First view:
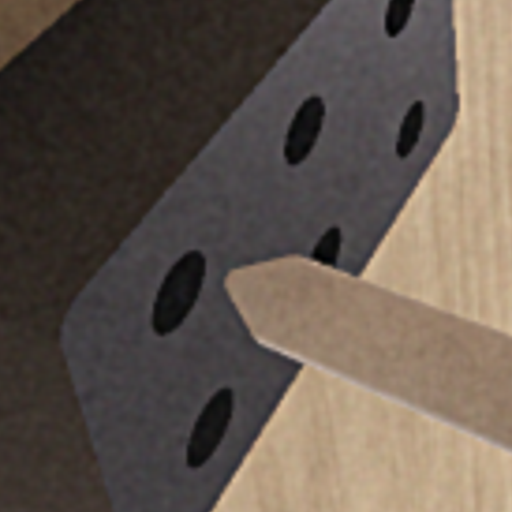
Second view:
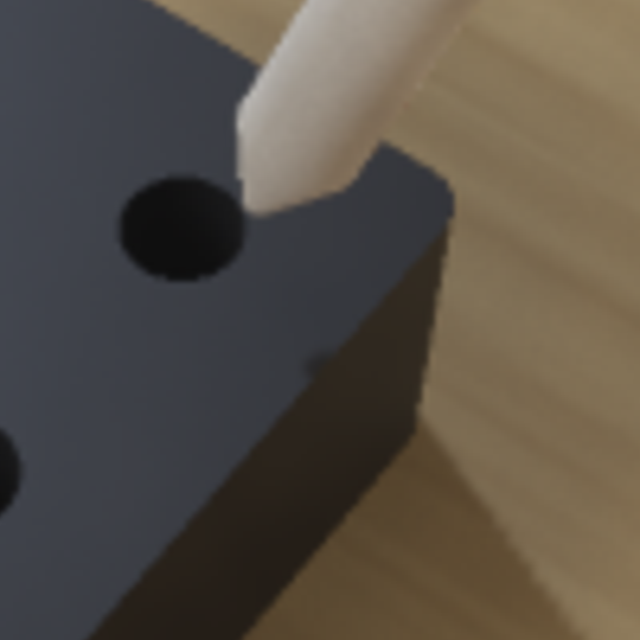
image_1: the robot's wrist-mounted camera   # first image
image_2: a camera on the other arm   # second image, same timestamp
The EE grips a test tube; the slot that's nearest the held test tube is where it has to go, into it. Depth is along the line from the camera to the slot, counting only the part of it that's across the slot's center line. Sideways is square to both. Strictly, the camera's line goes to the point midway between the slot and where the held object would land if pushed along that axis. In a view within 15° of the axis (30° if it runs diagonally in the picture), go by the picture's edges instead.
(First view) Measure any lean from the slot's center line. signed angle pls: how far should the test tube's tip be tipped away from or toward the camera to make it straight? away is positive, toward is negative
-19°
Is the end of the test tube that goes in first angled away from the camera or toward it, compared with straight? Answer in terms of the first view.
away
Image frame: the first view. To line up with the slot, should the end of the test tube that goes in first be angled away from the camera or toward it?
toward
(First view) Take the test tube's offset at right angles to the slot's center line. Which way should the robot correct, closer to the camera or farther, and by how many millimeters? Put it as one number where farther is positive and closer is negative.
+7.1 mm
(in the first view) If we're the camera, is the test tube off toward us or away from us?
toward us
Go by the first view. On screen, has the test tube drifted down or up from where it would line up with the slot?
Up
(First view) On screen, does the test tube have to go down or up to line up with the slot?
Down
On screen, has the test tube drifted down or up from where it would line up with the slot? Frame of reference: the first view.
Up
